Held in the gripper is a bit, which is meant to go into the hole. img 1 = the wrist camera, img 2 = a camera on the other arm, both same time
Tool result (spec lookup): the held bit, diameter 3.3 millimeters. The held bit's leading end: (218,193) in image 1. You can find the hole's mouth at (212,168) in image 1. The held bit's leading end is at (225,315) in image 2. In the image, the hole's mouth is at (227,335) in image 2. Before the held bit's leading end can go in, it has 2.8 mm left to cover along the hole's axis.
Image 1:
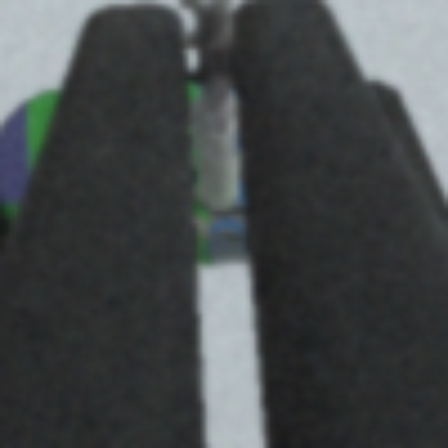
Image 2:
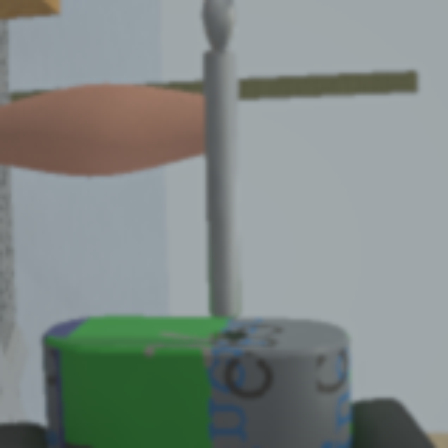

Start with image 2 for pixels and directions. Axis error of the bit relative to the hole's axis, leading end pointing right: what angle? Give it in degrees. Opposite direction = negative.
0
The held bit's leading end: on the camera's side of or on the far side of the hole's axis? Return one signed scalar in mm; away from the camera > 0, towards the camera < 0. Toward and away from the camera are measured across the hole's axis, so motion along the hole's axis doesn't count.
-3
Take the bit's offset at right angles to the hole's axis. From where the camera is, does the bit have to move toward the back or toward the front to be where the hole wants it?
back
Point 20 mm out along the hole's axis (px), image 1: (208,109)
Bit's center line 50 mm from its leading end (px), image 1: (206,17)
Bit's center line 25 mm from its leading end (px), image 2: (220,60)
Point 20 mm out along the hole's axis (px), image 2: (223,138)
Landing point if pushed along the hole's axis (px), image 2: (225,343)
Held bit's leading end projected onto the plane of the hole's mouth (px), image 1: (218,200)
